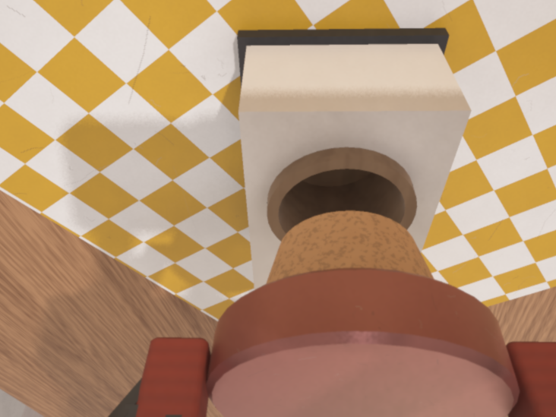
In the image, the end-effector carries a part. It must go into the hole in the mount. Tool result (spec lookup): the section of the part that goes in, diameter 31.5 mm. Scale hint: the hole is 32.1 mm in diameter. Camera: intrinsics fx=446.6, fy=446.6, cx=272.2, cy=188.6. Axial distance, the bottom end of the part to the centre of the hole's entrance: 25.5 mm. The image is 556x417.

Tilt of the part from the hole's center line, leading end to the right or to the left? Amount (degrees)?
2.5° right

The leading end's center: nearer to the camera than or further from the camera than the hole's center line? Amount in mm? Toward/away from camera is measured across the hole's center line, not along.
17.3 mm nearer

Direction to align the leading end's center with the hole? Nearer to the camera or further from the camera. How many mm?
17.3 mm further

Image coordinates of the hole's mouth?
(340, 214)

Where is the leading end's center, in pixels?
(346, 256)

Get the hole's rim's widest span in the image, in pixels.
126

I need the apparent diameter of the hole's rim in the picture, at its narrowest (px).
83

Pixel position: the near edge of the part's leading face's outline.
(340, 211)

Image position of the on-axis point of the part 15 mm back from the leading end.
(350, 330)

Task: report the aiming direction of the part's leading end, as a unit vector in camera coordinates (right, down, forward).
[0.06, -0.71, 0.70]

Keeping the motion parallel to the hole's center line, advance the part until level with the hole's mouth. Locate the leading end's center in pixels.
(335, 165)
